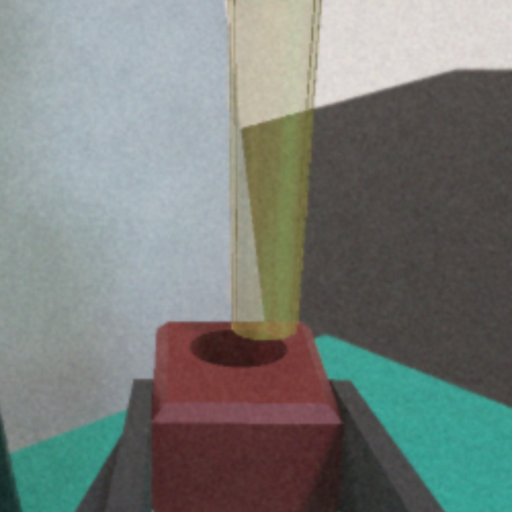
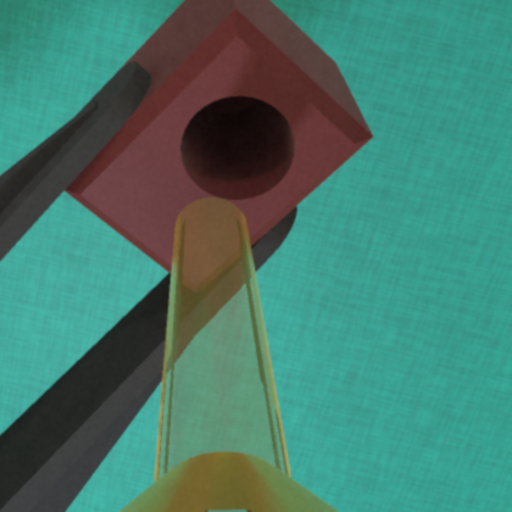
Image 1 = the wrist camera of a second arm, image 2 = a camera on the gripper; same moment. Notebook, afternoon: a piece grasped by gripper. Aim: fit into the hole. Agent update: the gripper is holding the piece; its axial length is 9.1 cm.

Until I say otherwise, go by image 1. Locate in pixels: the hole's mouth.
(238, 347)

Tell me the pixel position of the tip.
(263, 327)

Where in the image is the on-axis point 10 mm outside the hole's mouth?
(239, 288)

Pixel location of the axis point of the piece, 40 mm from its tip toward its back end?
(273, 46)

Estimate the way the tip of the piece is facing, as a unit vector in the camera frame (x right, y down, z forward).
[0.05, 0.92, 0.38]

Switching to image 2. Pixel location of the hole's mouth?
(237, 149)

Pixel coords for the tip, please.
(211, 229)

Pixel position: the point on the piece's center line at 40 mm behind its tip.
(221, 453)

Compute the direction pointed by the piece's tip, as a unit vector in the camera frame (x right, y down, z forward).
[0.01, -0.42, 0.91]

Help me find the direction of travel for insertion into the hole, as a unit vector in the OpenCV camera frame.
[0.00, -0.42, 0.91]

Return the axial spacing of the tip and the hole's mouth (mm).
6.9 mm

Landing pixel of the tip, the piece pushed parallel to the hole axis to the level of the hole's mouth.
(209, 204)

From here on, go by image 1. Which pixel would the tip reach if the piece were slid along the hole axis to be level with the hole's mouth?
(262, 370)

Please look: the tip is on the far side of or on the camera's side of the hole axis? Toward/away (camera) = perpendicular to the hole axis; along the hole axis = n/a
Camera's side

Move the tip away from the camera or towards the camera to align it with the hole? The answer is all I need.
Away

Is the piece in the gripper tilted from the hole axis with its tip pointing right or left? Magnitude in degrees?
0°

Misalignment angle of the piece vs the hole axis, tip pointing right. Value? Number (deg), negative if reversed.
0

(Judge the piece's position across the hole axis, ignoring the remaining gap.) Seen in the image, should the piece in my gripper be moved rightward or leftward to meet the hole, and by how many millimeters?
Leftward, 3.8 mm

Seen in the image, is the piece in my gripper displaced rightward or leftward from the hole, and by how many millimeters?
Rightward, 3.8 mm
